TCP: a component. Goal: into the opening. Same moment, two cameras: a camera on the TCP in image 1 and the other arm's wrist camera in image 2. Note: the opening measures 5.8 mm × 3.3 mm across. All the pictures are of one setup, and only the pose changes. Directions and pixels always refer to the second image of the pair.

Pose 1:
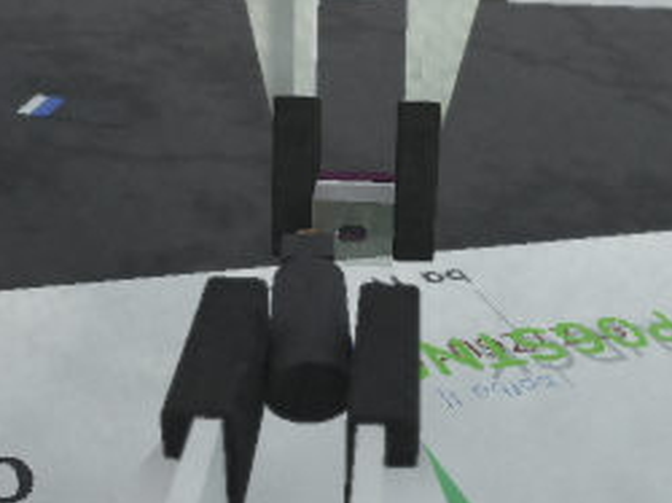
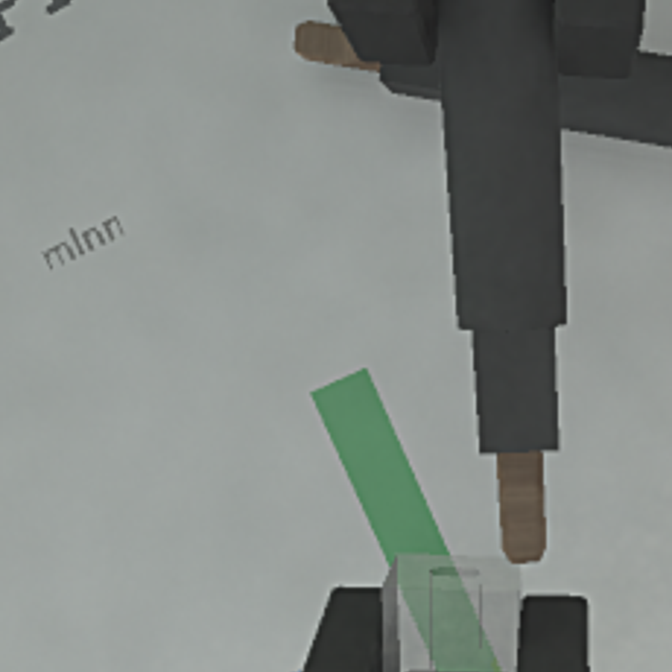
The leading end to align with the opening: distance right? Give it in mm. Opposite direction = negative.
-7.9
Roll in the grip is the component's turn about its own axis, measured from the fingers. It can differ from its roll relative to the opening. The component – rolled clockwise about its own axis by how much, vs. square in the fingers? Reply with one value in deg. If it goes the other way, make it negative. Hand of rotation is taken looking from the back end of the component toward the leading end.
-3
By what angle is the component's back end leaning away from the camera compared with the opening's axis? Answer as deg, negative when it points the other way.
0
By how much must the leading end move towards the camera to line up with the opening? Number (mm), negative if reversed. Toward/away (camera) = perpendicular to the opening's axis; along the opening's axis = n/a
-0.6
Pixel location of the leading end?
(525,560)
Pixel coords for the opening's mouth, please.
(455,571)

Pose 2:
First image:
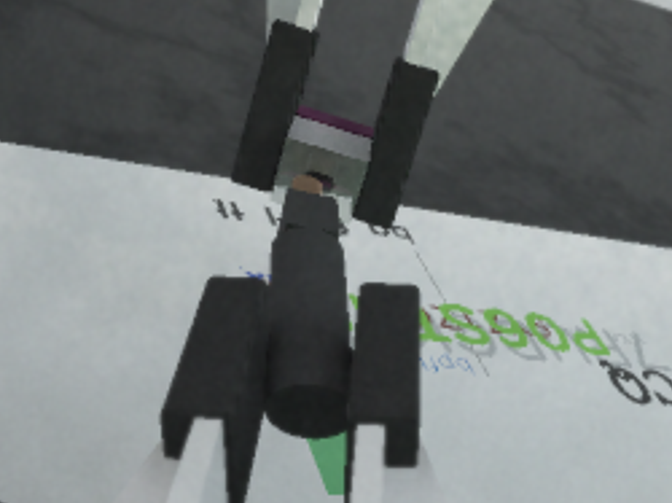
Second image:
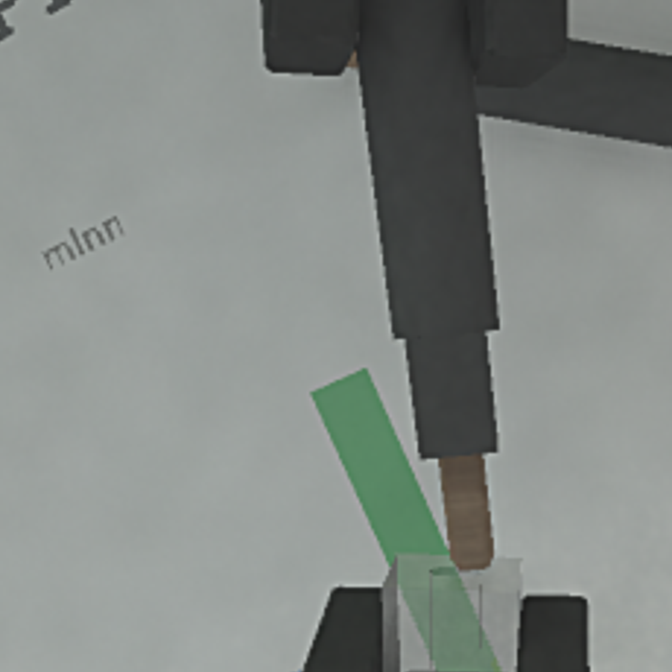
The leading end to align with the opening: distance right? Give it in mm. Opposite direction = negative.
-2.1
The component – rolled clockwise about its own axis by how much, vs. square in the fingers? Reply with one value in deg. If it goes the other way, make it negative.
13
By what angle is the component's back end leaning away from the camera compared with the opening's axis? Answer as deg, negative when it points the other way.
5
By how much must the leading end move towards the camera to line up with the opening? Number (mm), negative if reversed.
0.1
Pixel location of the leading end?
(473,568)
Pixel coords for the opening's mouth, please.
(455,571)

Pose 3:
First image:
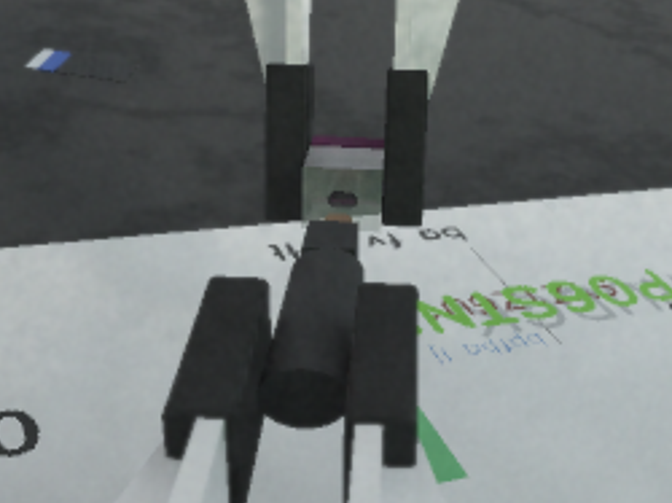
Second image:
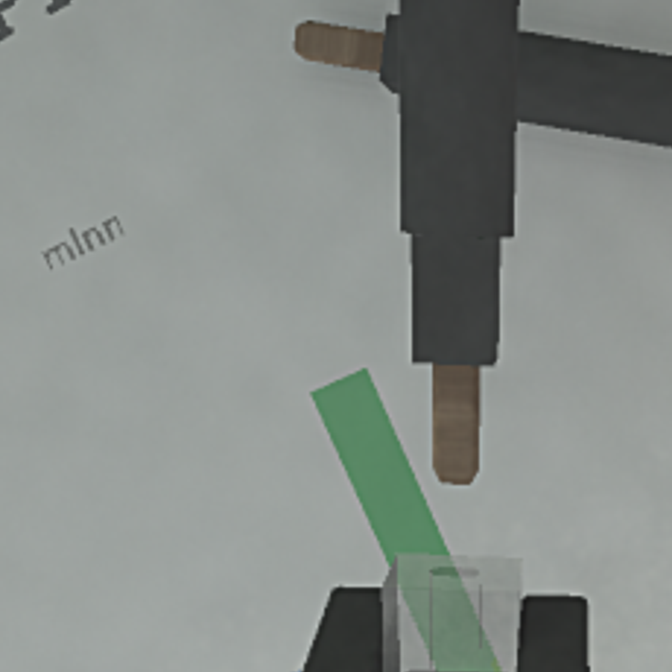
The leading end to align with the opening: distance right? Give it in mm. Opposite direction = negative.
0.0
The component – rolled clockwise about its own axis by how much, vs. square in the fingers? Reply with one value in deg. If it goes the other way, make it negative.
0
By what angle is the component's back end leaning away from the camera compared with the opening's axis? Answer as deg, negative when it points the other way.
0
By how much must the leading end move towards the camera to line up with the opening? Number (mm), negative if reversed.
0.0
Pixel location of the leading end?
(455,482)
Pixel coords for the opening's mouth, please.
(455,571)

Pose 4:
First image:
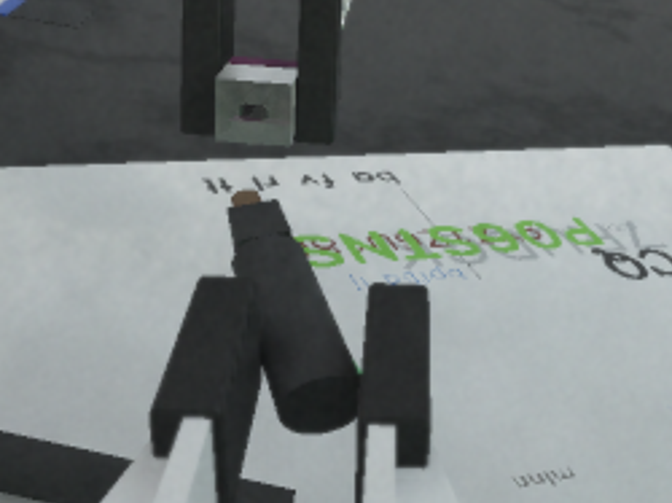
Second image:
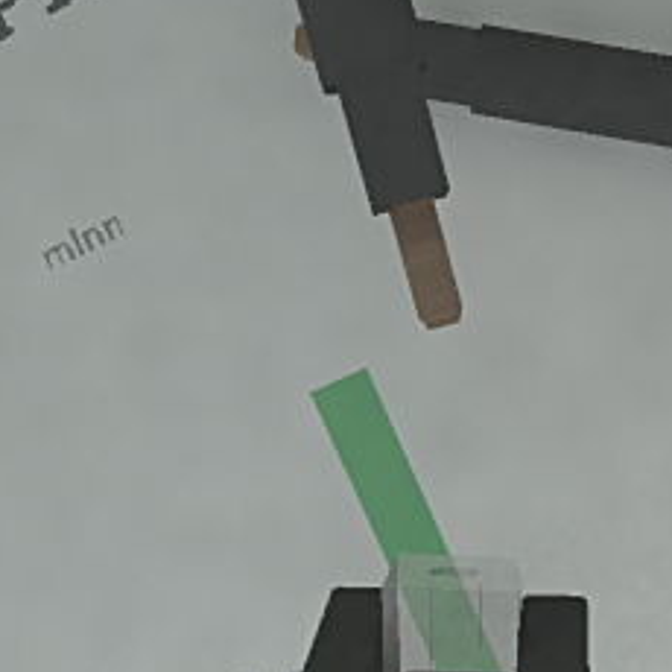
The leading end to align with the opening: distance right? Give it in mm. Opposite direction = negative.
1.3
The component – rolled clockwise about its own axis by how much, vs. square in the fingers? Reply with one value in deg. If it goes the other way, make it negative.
-7
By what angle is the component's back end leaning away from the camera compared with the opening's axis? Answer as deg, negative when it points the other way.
6
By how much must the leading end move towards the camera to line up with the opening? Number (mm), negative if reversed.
8.2
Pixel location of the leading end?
(444,326)
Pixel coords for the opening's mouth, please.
(455,571)

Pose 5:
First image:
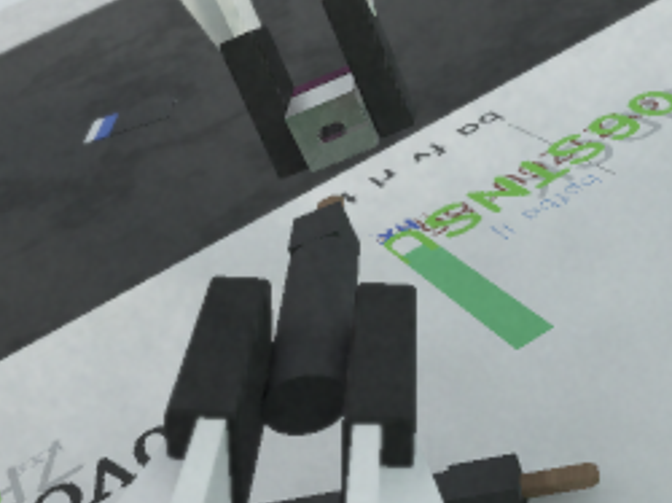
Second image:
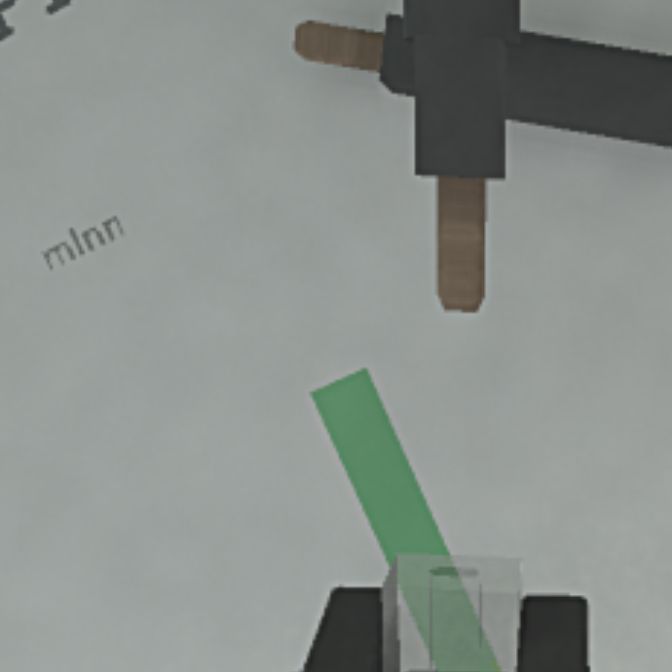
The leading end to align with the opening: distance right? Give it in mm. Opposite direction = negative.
-0.4
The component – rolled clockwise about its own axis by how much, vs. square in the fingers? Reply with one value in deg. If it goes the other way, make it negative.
-25
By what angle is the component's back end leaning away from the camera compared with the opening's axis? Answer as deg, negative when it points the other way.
0
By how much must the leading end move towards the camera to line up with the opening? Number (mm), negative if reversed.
3.7
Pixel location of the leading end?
(461,311)
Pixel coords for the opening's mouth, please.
(455,571)

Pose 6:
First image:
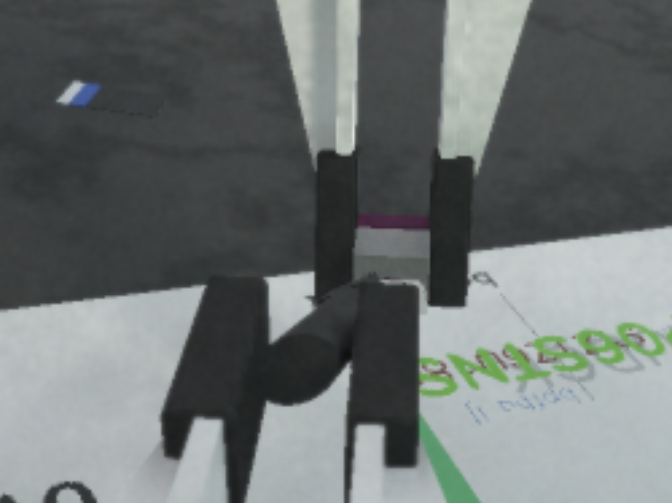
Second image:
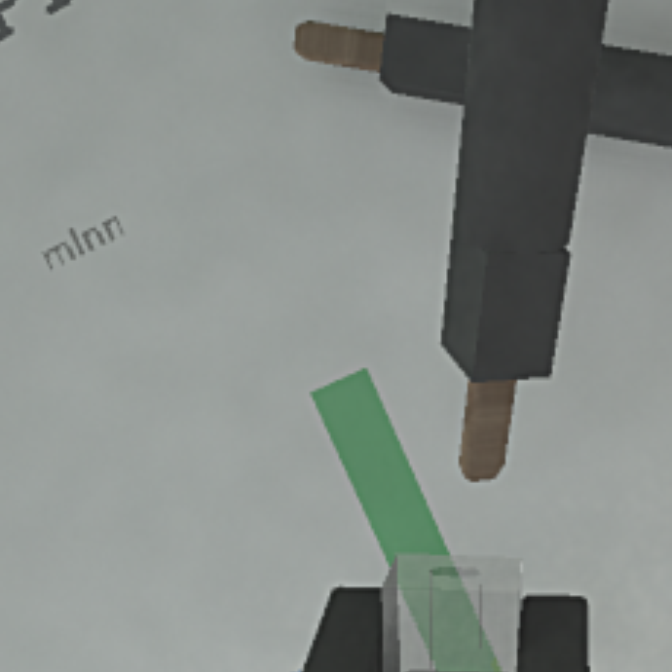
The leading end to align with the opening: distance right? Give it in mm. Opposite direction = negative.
-2.6
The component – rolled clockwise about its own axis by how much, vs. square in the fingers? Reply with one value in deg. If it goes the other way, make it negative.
-27
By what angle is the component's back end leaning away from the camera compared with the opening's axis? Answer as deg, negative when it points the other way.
-17
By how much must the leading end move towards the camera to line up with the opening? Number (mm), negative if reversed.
-4.4
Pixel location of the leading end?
(480,476)
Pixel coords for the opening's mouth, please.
(455,571)
